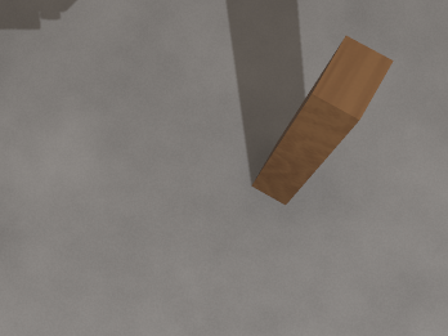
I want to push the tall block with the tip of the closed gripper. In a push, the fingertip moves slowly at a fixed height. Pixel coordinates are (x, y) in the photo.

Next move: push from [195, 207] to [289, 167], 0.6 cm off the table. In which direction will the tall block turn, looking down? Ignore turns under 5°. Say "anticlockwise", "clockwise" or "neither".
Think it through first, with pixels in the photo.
In the photo, it goes mostly right.
The center of mass is at [311, 133]. Projected to the push's height, it's at [284, 169].
The push's line passes through the center of mass.
Pushing right, through the center of mass, slides it with almost no turn.
Answer: neither
